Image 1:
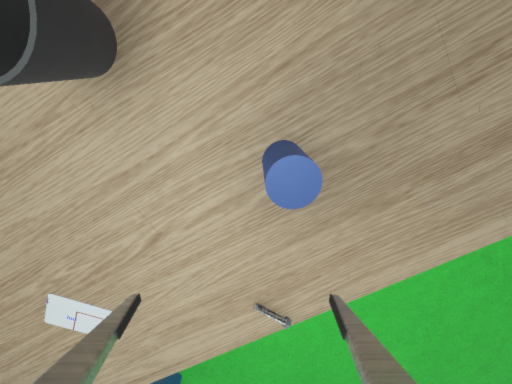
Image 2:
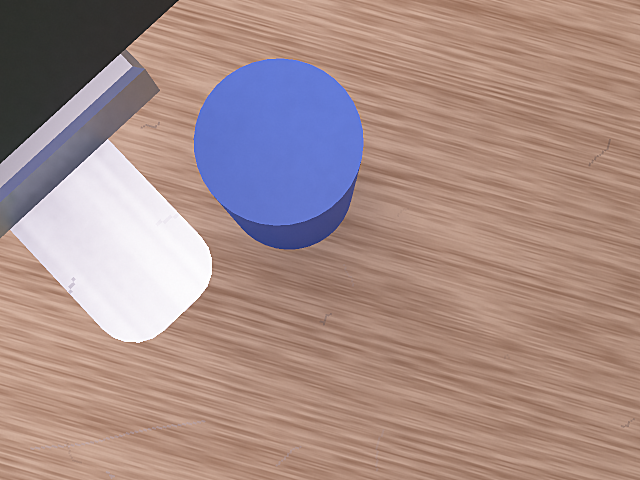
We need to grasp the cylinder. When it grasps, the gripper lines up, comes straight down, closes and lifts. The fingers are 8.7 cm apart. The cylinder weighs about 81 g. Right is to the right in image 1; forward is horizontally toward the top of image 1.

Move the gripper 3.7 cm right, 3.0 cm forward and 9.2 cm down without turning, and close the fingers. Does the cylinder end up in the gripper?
Yes
